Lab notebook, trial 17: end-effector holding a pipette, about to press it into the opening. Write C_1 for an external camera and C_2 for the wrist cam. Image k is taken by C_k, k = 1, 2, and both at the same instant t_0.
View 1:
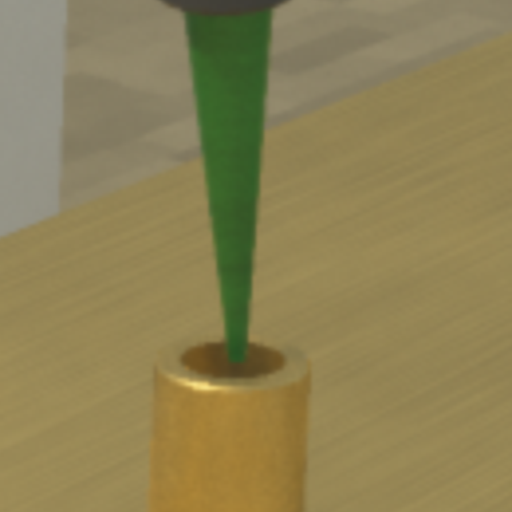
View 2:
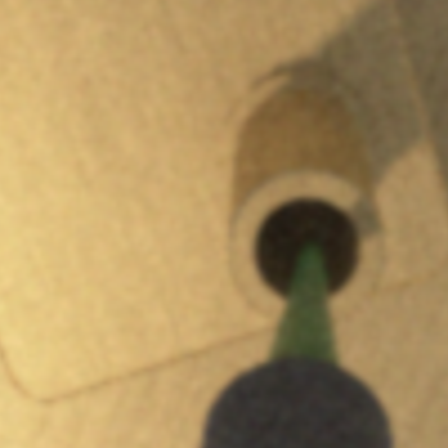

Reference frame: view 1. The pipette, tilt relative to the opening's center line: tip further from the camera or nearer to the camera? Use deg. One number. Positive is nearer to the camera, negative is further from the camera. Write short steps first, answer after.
Tip at [237, 358]
30 mm back along its center line: [231, 121]
If it were straight, that would be at [248, 111]
The difference has a component of 8.2 px nearer to the camera
At about 2.61 px/mm, that's 8.2 / 2.61 = 3.1 mm
Its rear end leans asin(3.1 / 30) = 6° that way, so its tip points further from the camera
Final answer: -6
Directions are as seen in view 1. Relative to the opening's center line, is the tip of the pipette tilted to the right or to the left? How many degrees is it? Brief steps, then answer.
Tip at [237, 358]
30 mm back along its center line: [231, 121]
If it were straight, that would be at [248, 111]
The difference has a component of 17.0 px to the left
At about 8.75 px/mm, that's 17.0 / 8.75 = 1.9 mm
Its rear end leans asin(1.9 / 30) = 4° that way, so its tip points to the right
Final answer: Right, 4°
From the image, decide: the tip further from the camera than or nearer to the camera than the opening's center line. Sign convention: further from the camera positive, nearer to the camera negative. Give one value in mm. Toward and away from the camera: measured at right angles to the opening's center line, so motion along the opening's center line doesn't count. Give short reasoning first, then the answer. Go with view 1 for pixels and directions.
View 1: tip at [237, 358], opening at [233, 359]
View 2: tip at [311, 254], opening at [306, 251]
Let g be the gap along the axis, d the offset away from view 1's camera, and s the offset to the right in view 1
s ≈ 0.5 mm
In view 1 it looks 0.1 mm out along the axis: 0.94 g + 0.35 d = 0.1
In view 2 it looks 0.4 mm out along the axis: 0.26 g - 0.96 d - 0.08 s = 0.4
Solving: g = 0.3 mm, d = -0.4 mm
Final answer: -0.4
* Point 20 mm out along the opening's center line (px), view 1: [240, 195]
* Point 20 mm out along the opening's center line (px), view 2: [310, 302]
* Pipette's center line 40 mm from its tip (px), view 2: [299, 411]
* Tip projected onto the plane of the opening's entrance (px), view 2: [311, 253]
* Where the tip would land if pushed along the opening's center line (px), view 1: [237, 361]
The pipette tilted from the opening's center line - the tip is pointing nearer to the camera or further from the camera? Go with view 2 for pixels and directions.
Nearer
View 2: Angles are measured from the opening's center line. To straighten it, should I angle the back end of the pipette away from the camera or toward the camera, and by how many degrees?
Toward the camera, 6 degrees
